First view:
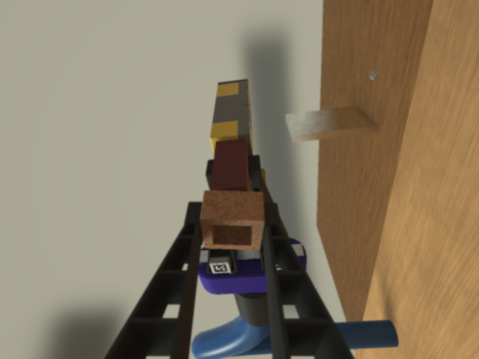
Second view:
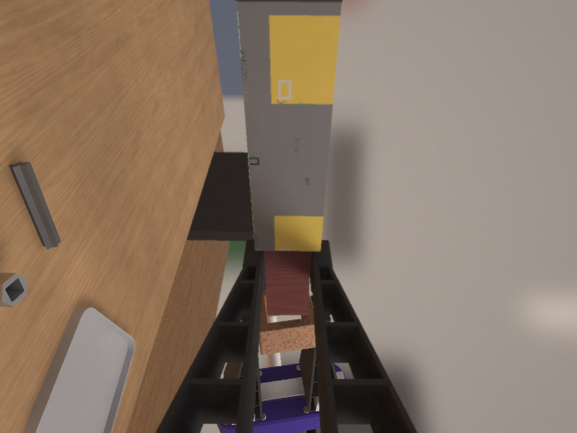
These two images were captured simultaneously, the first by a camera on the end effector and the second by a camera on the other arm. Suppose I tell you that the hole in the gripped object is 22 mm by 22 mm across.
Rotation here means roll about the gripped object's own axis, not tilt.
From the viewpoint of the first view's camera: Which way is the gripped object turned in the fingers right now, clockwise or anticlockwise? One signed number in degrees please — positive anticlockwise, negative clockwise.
+0.2
